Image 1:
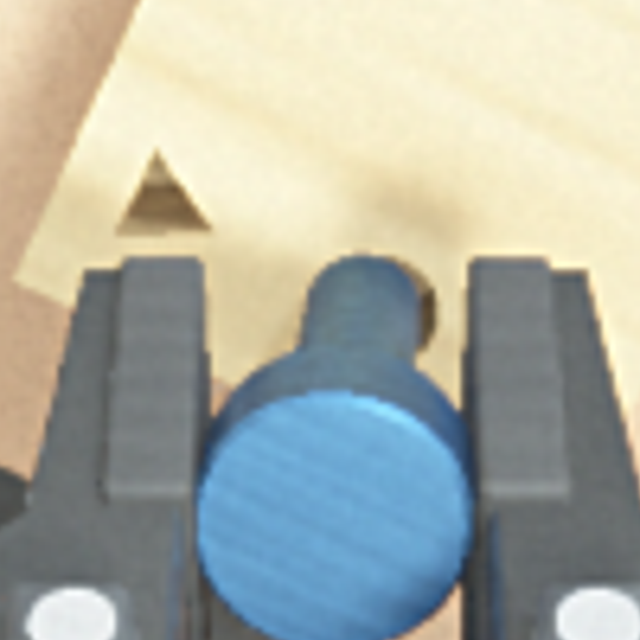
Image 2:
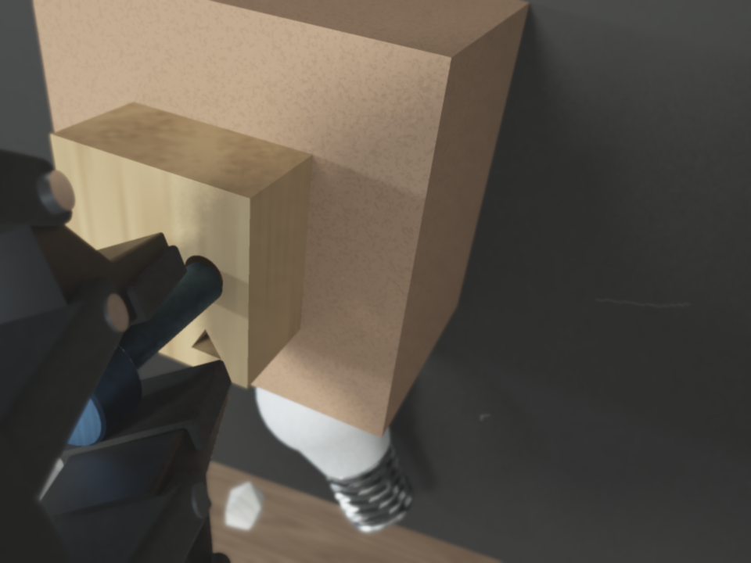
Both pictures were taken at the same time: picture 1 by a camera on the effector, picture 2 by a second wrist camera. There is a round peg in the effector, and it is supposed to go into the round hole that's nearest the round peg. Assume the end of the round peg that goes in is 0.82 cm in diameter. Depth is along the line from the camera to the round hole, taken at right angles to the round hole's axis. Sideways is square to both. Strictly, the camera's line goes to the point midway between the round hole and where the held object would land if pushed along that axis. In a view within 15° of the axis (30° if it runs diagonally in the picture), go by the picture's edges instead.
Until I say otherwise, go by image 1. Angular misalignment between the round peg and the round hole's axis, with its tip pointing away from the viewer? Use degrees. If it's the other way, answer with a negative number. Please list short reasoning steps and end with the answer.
Tip at (362, 308)
30 mm back along its center line: (338, 480)
If it were straight, that would be at (334, 463)
The difference has a component of 16.3 px away from the viewer
At about 15.51 px/mm, that's 16.3 / 15.51 = 1.1 mm
Its back end leans asin(1.1 / 30) = 2° that way, so its tip points toward the viewer
Answer: -2
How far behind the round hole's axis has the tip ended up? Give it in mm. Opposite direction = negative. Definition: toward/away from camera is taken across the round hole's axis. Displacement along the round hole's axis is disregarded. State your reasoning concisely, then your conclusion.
Image 1: tip at (362, 308), round hole at (379, 312)
Image 2: tip at (203, 282), round hole at (203, 275)
Let g be the gap along the axis, d the offset away from image 1's camera, and s the offset to the right in image 1
s ≈ -1.2 mm
In image 1 it looks -0.1 mm out along the axis: 0.31 g + 0.95 d + 0.01 s = -0.1
In image 2 it looks 0.8 mm out along the axis: 0.75 g - 0.57 d - 0.35 s = 0.8
Solving: g = 0.3 mm, d = -0.2 mm
Answer: -0.2
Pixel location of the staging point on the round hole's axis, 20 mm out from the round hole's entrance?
(364, 409)
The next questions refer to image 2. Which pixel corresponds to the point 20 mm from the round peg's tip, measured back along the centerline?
(133, 339)
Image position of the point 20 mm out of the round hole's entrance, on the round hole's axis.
(130, 333)
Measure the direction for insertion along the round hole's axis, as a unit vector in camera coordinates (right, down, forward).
[0.39, -0.48, 0.79]
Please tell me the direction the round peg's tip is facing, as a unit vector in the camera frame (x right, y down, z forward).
[0.36, -0.47, 0.81]
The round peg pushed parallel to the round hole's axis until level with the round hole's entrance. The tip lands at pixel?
(204, 281)
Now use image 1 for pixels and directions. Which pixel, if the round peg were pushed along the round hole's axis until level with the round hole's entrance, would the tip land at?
(362, 307)
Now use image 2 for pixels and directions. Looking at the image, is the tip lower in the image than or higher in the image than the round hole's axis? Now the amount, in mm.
Lower, 0.9 mm
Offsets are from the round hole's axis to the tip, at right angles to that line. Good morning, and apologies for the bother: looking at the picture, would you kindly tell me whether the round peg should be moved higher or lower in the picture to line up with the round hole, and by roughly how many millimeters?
Higher, by 0.9 mm
